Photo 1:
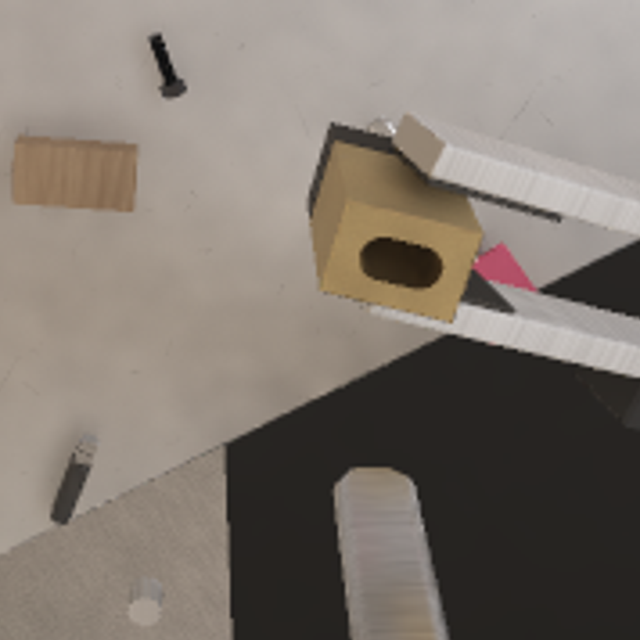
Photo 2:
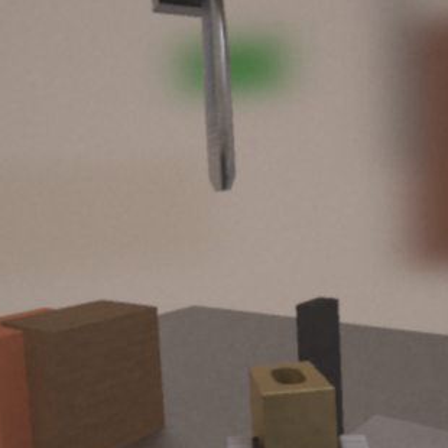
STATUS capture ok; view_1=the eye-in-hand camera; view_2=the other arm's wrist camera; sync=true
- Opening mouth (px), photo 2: [288, 375]
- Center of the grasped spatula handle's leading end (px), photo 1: [371, 476]
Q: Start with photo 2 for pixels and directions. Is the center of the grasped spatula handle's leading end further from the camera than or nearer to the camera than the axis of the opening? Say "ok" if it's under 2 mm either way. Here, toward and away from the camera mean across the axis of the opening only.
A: Further
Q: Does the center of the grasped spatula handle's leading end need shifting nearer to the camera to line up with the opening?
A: Yes
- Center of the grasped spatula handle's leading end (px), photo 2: [222, 191]
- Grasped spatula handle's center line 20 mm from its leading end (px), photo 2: [218, 120]
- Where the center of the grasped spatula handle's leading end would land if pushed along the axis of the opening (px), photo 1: [345, 325]
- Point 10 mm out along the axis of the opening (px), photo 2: [286, 340]
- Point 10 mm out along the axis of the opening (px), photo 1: [407, 285]
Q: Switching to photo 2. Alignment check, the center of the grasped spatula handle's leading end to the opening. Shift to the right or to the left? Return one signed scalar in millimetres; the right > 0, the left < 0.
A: 16
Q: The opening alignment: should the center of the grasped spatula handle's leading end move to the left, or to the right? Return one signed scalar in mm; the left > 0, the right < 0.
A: -16
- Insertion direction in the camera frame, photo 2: [0.06, 1.00, 0.05]
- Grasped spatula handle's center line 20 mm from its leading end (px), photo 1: [385, 554]
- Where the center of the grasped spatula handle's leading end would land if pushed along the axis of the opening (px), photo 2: [232, 373]
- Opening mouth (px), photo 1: [401, 263]
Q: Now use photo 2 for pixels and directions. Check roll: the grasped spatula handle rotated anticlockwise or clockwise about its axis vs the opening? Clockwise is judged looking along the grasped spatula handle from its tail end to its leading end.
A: Anticlockwise
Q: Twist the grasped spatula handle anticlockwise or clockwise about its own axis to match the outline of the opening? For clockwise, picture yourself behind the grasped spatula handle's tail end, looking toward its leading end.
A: Clockwise
